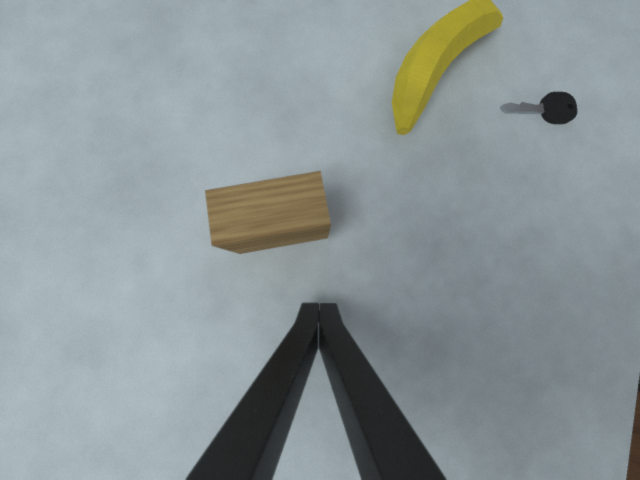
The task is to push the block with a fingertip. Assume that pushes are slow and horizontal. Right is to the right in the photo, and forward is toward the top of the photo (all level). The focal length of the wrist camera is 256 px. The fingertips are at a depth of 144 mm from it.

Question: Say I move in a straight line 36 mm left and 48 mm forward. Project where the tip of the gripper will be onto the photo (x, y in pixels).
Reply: (258, 232)

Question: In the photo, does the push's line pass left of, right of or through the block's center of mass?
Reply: Left of it

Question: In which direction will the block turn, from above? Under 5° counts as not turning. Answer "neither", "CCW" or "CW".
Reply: CW
